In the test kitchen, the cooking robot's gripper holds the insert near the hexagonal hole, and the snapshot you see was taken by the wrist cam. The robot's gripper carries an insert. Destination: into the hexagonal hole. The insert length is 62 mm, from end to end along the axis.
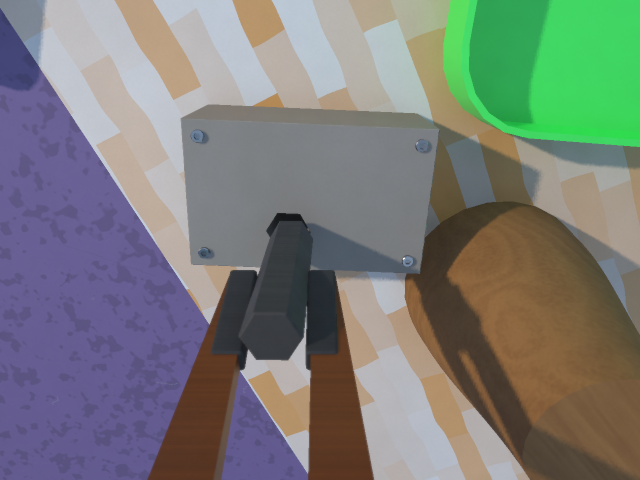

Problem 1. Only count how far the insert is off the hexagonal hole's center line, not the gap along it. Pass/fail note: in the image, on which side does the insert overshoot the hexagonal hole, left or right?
Right

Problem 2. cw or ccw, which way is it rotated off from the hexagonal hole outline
ccw

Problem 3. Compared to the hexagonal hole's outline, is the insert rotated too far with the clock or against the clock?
against

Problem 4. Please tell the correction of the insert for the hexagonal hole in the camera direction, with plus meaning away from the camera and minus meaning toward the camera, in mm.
-1.2 mm
